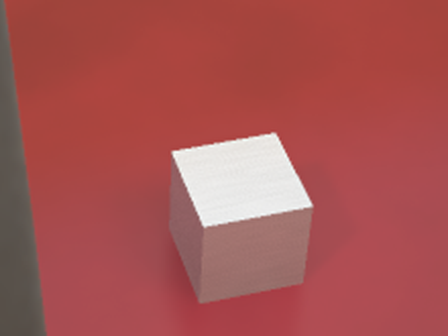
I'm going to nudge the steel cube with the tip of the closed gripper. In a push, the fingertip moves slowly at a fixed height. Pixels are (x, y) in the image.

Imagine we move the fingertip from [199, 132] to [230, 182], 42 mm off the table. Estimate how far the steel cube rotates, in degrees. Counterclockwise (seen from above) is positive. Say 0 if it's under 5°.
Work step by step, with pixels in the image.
In the image, it goes mostly down.
The center of mass is at [237, 217]. Projected to the push's height, it's at [239, 197].
The push's line passes through the center of mass.
Pushing down, through the center of mass, slides it with almost no turn.
Answer: 0
